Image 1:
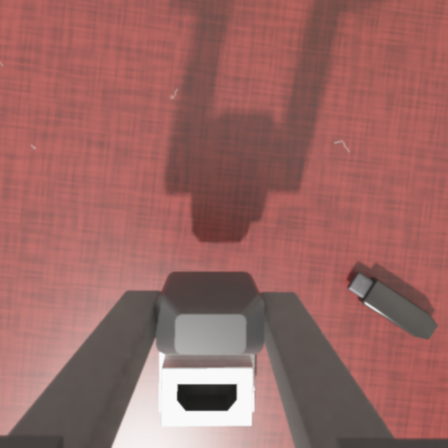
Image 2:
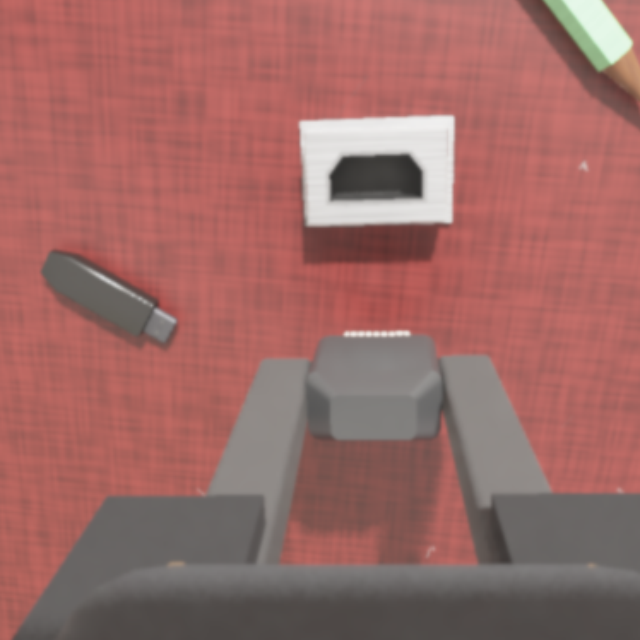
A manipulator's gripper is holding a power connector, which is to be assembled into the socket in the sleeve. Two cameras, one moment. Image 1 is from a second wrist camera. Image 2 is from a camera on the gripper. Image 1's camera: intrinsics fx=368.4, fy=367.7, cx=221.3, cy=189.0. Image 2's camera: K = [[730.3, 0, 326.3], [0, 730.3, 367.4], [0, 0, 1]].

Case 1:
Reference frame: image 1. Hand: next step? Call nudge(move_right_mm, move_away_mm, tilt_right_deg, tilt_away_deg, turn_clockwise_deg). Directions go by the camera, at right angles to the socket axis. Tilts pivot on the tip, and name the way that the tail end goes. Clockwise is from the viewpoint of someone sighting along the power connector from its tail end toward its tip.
nudge(-1.1, 42.2, 0, 0, 0)
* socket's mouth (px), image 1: (207, 397)
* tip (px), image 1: (209, 285)
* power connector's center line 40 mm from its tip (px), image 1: (210, 333)
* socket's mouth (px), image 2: (376, 177)
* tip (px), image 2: (376, 351)
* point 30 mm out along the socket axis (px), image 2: (373, 192)
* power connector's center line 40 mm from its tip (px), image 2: (373, 416)
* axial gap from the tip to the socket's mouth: 3.9 mm
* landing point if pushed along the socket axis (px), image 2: (377, 346)
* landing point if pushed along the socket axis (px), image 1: (209, 282)

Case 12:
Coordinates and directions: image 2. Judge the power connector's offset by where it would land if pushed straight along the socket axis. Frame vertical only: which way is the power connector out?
Toward the bottom

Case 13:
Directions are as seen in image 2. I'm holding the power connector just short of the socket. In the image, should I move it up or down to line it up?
up
